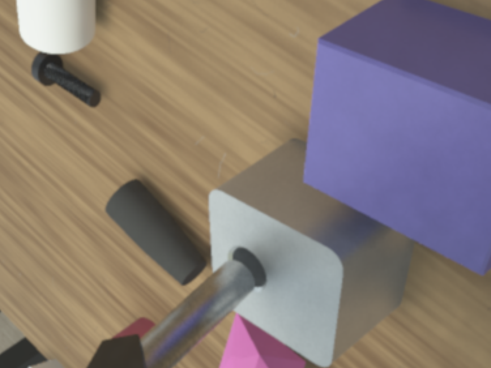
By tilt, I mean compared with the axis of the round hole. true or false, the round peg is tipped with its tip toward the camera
false
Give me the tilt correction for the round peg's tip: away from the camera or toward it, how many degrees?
Toward the camera, 7°
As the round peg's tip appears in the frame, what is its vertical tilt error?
Tip tilted up
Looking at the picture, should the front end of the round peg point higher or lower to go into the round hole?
lower
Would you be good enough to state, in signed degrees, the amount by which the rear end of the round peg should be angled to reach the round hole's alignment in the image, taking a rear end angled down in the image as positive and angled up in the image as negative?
-5°
